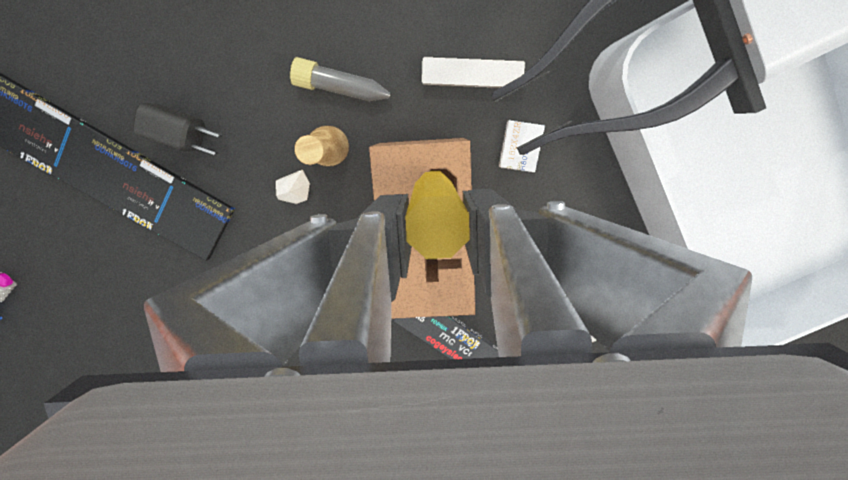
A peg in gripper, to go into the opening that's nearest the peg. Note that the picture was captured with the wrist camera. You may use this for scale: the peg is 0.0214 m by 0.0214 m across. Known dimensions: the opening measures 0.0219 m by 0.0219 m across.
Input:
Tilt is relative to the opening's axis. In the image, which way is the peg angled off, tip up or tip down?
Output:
Tip down

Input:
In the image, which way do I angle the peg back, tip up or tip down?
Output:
Tip up

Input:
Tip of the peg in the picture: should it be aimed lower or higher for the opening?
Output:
higher

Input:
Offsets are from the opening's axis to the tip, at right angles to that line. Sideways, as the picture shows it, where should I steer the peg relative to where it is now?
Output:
Further right
